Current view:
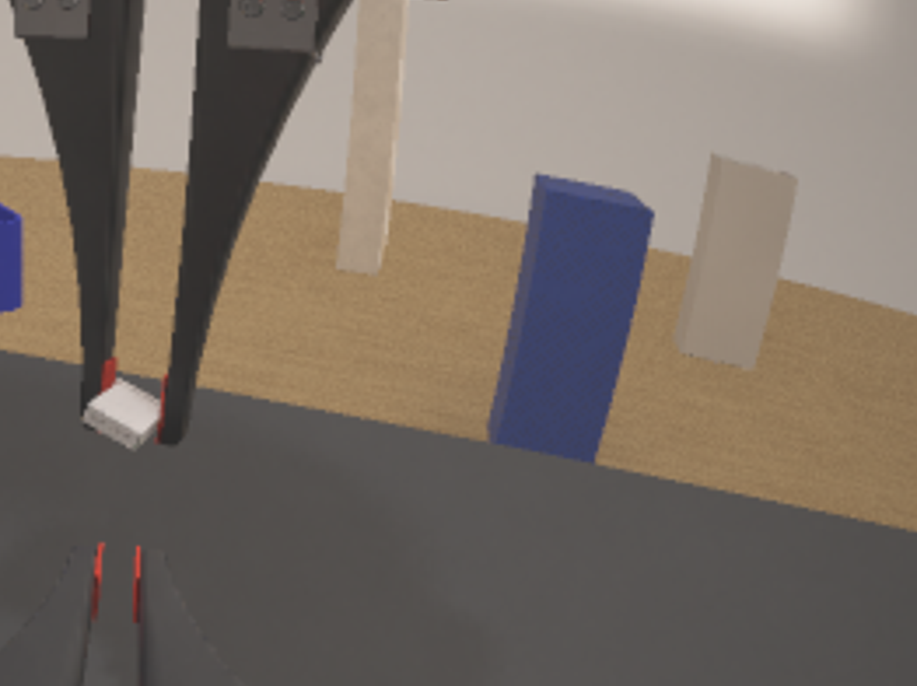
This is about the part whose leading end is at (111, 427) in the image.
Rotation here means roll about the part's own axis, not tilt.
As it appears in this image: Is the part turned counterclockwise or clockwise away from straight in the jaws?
Clockwise

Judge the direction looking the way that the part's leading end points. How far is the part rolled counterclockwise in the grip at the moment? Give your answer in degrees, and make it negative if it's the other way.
19
